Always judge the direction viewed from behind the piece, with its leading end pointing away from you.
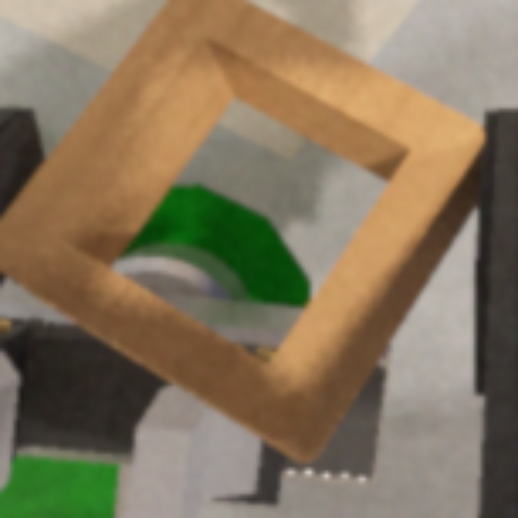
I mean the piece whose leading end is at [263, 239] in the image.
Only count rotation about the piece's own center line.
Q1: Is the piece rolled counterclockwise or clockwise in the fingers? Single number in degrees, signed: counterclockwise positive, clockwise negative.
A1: -29.7
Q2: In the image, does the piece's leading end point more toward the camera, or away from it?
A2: away
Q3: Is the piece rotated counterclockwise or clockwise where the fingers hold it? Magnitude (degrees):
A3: clockwise, 29.7°
